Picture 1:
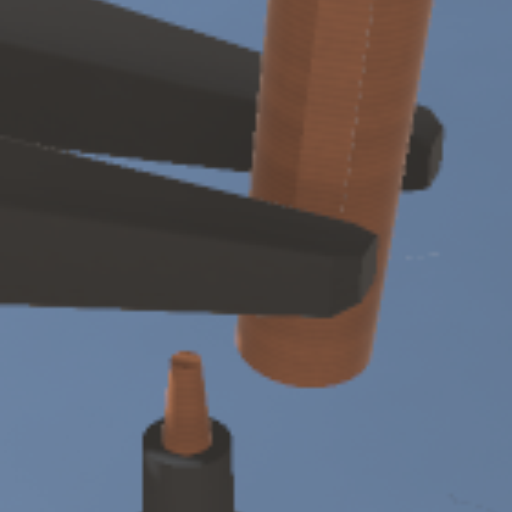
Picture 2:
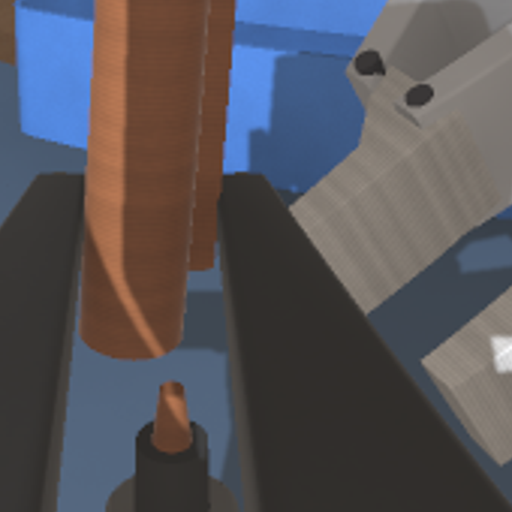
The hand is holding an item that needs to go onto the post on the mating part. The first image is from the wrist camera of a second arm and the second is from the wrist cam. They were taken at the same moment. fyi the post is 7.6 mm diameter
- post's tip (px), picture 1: [185, 359]
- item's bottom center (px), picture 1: [303, 346]
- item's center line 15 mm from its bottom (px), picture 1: [327, 170]
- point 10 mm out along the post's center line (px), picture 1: [184, 238]
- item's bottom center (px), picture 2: [130, 334]
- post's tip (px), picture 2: [171, 388]
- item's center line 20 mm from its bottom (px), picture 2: [142, 159]
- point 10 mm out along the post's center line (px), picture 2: [171, 309]
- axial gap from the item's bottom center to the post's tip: 0.7 mm
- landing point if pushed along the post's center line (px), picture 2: [130, 339]
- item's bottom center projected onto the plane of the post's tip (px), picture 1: [303, 353]
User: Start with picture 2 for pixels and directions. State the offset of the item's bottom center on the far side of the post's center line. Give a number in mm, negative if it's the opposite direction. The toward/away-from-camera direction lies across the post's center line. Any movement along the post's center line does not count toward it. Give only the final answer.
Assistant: 7.8
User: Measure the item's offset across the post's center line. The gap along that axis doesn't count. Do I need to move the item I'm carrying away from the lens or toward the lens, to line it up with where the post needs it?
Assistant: I need to move it toward the lens.
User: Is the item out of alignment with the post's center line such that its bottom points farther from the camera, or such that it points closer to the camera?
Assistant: closer
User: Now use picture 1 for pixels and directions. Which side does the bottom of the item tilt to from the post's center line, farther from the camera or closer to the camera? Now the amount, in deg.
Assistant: 5.7 deg farther
